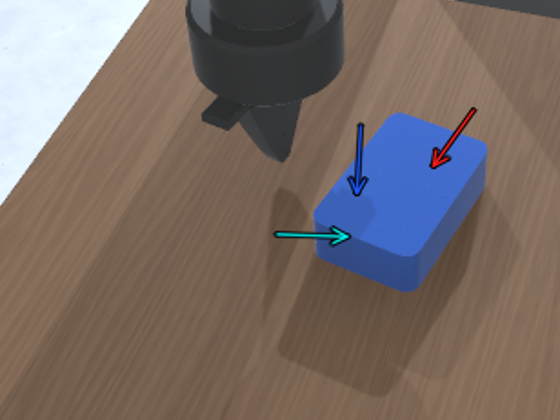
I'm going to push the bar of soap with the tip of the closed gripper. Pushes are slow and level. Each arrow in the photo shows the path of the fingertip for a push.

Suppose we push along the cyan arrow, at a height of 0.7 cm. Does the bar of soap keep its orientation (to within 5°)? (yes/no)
no
